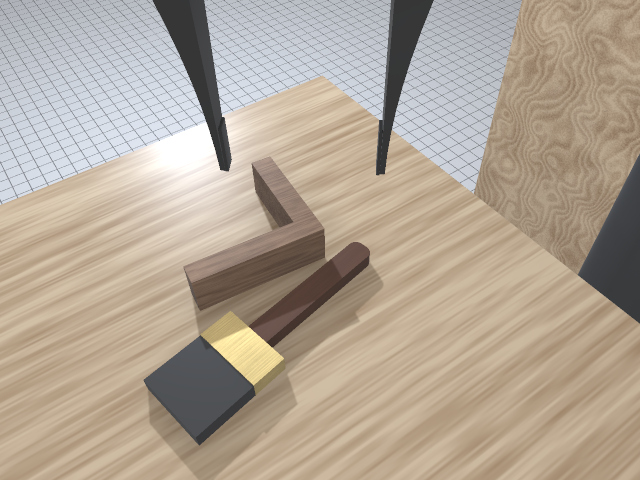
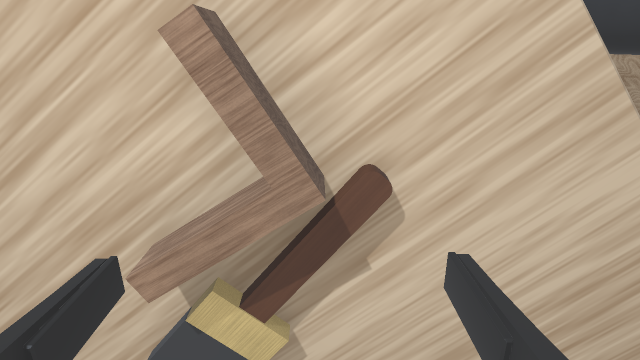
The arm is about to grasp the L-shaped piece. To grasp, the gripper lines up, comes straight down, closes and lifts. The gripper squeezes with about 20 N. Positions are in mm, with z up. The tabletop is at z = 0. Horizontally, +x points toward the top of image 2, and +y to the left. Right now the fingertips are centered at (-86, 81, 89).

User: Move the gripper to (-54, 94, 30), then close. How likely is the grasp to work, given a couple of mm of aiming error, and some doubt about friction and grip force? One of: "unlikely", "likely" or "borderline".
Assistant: borderline

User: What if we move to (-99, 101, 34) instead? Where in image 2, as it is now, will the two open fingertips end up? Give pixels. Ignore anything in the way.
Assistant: (142, 228) and (356, 225)

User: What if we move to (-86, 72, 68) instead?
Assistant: (179, 238) and (452, 235)

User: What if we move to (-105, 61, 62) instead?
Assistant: (220, 275) and (470, 272)

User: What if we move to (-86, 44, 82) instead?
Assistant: (253, 260) and (557, 256)
